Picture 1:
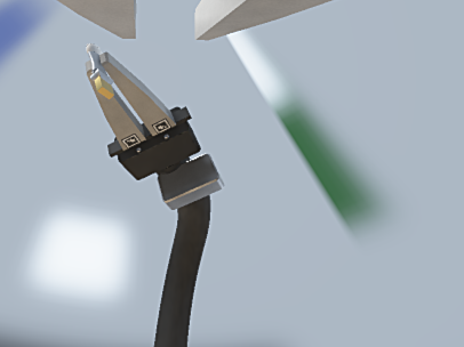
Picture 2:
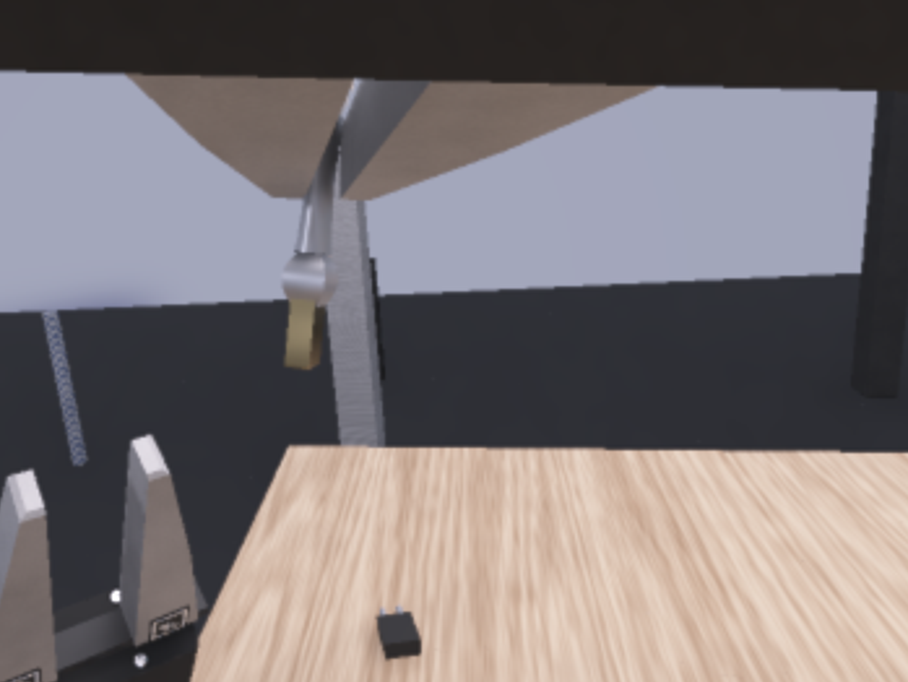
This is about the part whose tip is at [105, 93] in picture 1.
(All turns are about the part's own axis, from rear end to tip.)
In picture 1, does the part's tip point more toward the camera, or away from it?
Toward
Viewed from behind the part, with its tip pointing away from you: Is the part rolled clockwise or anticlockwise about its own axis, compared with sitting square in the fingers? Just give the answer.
Clockwise
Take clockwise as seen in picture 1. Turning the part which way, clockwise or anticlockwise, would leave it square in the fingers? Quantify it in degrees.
Clockwise, 16°
